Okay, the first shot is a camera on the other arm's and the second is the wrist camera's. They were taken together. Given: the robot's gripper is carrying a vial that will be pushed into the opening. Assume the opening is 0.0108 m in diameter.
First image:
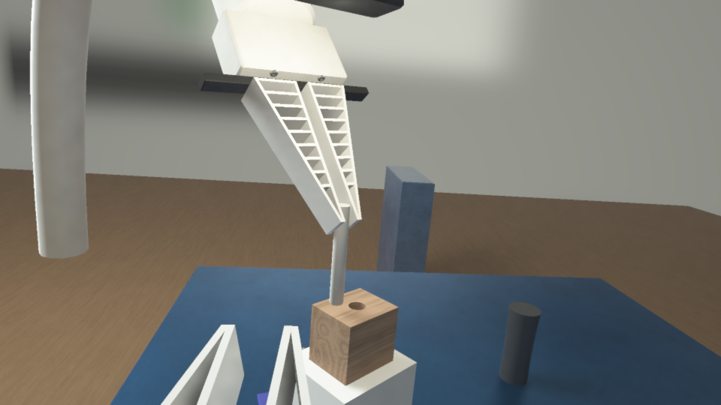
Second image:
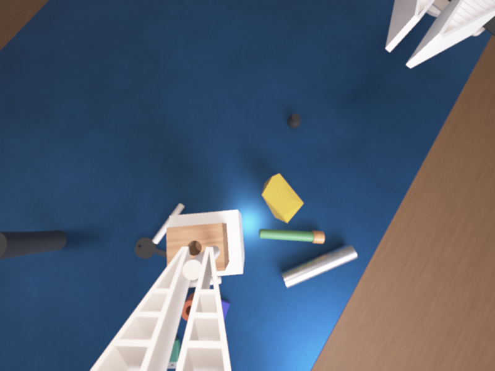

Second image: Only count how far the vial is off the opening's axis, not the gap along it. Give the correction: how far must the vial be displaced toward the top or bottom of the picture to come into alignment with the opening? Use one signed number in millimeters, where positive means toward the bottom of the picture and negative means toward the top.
-1.6 mm
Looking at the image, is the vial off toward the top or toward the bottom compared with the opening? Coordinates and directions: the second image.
It's off toward the bottom of the image.
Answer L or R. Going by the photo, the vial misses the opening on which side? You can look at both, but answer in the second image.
R
